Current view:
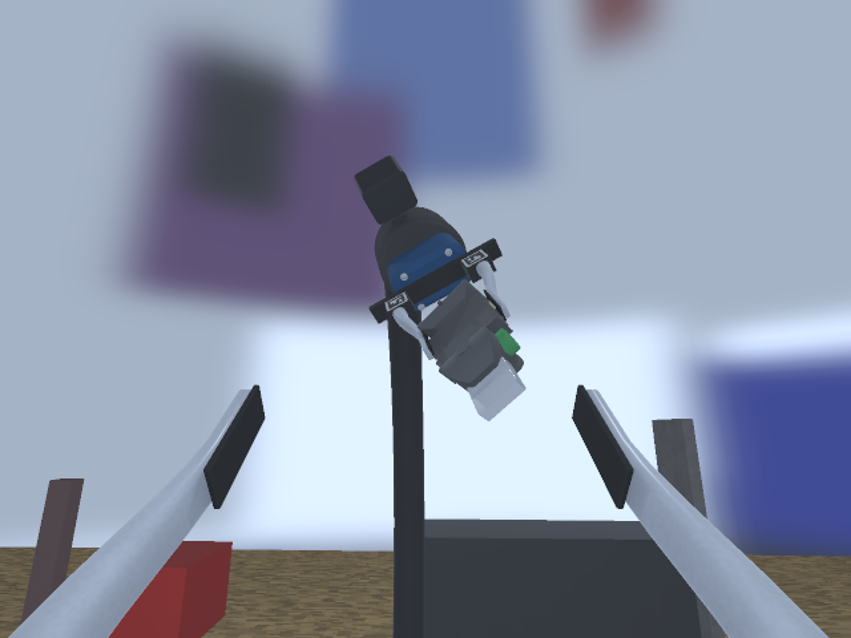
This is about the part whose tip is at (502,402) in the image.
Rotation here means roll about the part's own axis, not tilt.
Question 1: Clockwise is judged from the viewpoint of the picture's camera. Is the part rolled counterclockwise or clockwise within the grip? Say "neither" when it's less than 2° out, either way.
counterclockwise
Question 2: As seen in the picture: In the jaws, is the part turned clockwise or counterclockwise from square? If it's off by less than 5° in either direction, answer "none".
counterclockwise
